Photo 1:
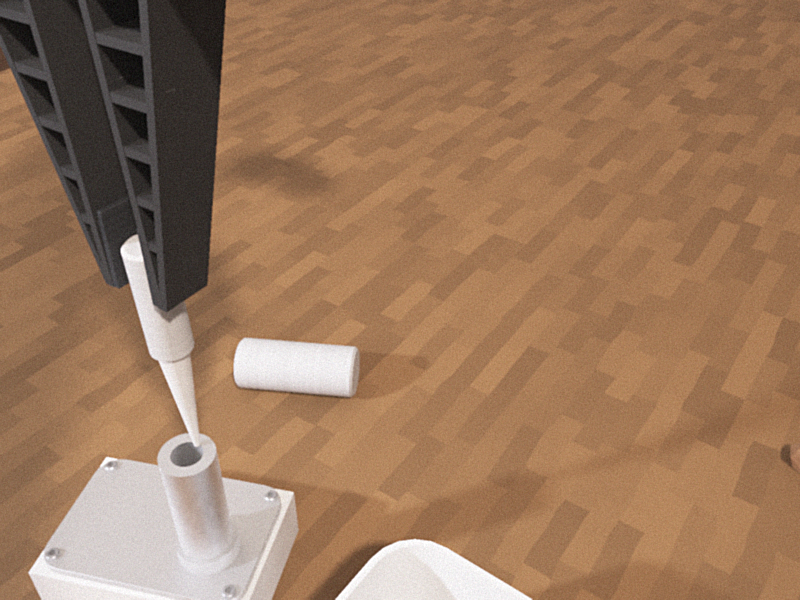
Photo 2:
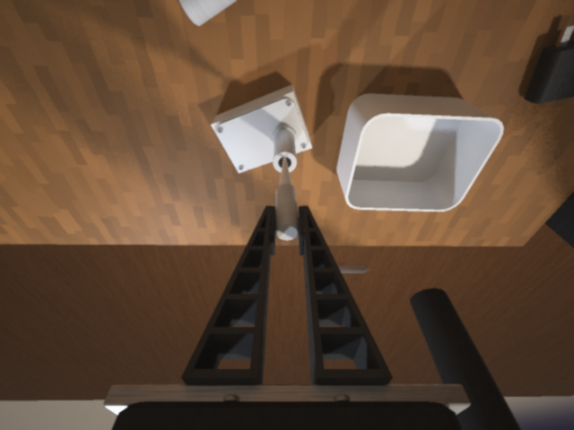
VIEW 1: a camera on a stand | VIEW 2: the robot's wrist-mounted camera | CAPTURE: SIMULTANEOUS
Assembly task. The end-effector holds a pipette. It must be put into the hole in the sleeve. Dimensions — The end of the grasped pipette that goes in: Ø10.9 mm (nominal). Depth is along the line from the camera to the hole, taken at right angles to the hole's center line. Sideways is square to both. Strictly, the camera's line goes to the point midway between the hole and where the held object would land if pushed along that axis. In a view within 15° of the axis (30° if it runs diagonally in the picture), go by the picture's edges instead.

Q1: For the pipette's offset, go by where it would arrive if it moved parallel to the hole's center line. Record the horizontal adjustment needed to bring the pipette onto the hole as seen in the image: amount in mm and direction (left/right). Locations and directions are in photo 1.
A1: 4 mm left

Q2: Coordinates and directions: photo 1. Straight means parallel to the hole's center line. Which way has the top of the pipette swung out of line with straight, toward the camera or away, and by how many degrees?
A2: Toward the camera, 2°

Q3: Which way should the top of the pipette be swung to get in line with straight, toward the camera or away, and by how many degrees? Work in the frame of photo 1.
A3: Away from the camera, 2°

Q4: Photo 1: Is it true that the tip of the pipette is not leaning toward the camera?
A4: Yes

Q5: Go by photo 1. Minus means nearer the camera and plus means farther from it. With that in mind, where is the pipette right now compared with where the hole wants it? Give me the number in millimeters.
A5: +3 mm
